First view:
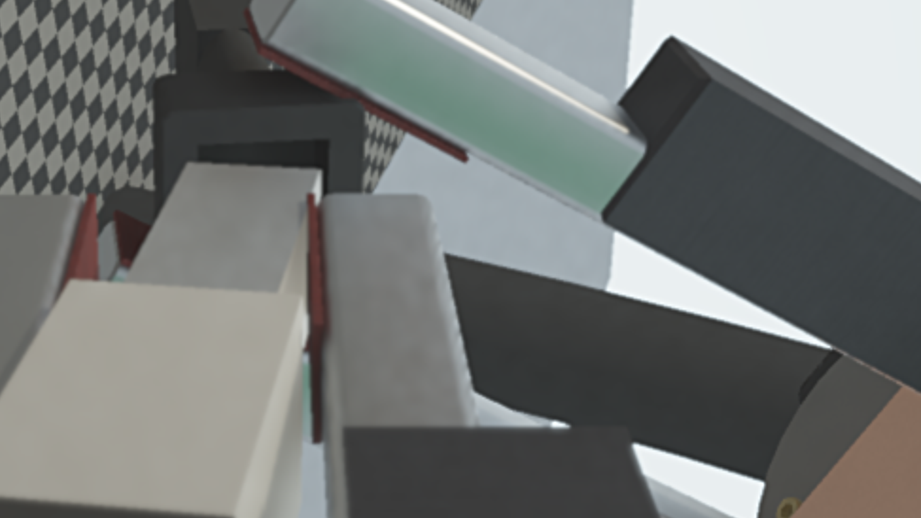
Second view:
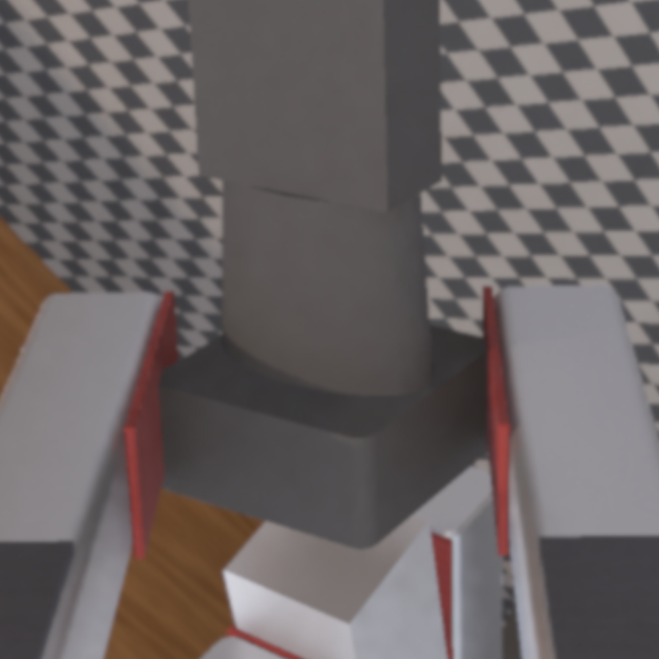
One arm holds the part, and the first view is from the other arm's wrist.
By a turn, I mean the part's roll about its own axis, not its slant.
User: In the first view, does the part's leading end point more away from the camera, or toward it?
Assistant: toward
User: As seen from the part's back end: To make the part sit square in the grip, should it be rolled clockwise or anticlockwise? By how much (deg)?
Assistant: anticlockwise, 31.5°
